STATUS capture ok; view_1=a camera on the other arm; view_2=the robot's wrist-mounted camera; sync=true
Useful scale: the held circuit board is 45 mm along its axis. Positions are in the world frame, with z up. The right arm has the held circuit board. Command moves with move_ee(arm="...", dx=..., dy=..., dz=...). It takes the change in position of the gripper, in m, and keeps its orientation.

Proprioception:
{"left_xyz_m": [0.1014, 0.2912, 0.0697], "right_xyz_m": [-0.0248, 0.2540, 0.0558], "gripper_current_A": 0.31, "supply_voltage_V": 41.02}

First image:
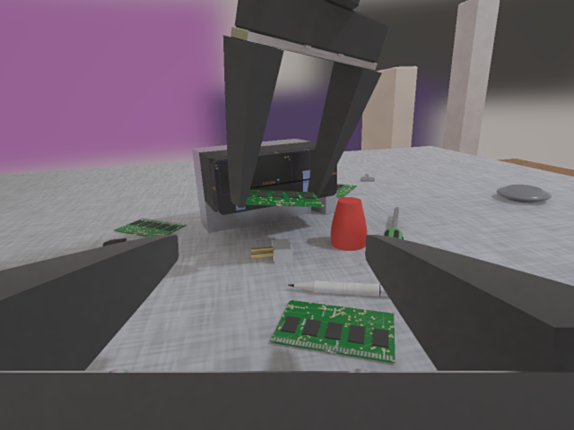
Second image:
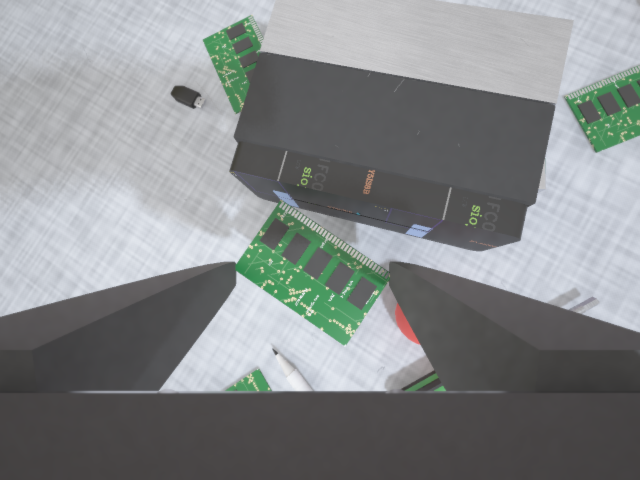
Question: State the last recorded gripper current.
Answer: 0.31 A

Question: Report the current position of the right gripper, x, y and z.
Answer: [-0.0248, 0.2540, 0.0558]
